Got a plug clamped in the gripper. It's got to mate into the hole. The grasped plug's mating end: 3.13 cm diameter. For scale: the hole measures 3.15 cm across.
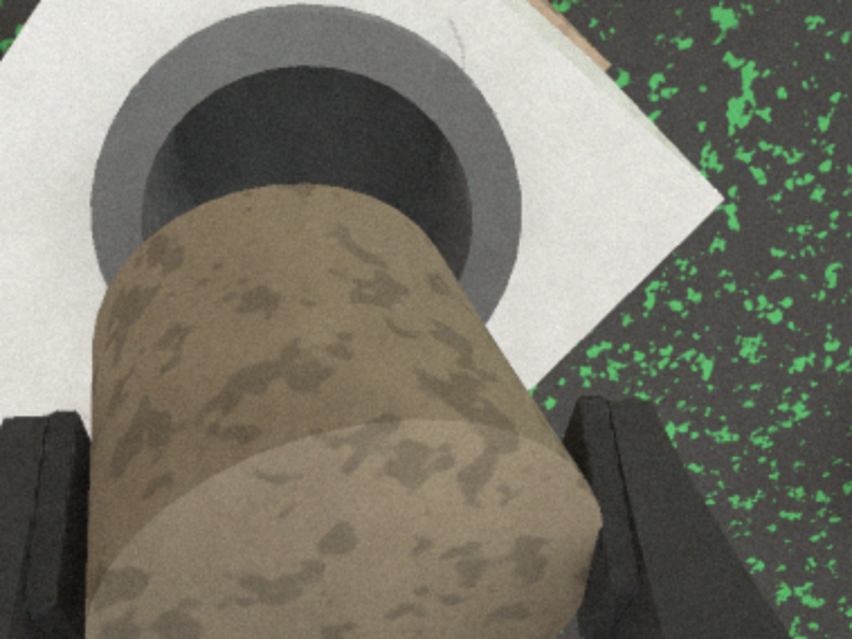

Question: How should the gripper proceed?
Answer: Tilt the plug's tail end 12 degrees left and 11 degrees toward the camera, pivoting on its leading end. Shift the plug 2.2 mm right and 2.5 mm toward the camera. Then guide it straight in.
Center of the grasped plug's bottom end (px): (279, 339)
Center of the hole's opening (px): (308, 230)
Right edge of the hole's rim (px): (471, 237)
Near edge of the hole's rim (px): (315, 66)
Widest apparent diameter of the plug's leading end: 365 px
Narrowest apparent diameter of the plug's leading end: 274 px
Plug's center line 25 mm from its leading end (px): (349, 587)
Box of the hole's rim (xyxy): [141, 65, 471, 373]
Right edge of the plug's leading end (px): (450, 322)
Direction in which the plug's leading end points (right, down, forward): [-0.24, -0.63, 0.74]
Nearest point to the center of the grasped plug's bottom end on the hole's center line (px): (307, 314)
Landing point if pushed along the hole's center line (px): (284, 253)
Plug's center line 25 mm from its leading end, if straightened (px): (267, 535)
